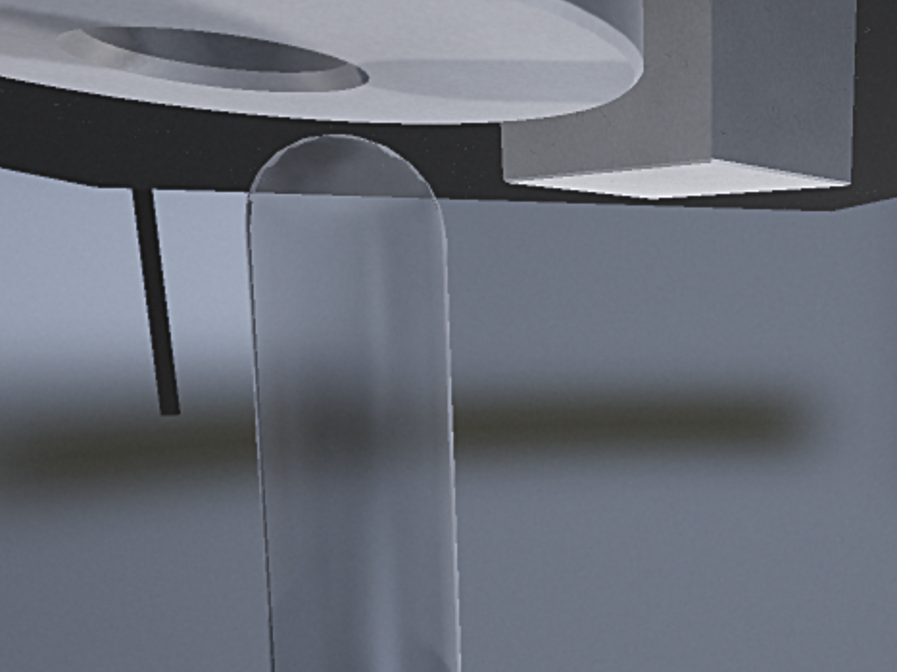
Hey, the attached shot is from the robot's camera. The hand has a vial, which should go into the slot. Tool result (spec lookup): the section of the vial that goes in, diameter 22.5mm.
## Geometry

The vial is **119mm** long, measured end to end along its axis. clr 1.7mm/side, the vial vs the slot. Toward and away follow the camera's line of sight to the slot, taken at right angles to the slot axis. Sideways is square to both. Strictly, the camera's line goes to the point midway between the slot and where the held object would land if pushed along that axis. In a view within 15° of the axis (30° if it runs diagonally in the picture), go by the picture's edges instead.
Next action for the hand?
Swing the vial's back end 2 degrees right and 6 degrees farther from the camera, pivoting on its leading end. Move the vial 11.9 mm left and 1.7 mm closer to the camera. Then push it straight in.

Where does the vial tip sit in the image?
(345,139)

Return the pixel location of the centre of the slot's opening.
(225,64)

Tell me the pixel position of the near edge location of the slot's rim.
(214,37)

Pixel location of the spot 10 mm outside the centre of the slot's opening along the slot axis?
(234,156)

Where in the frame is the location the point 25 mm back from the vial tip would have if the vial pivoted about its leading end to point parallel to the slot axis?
(362,343)

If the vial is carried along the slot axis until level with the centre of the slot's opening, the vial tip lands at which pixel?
(340,79)
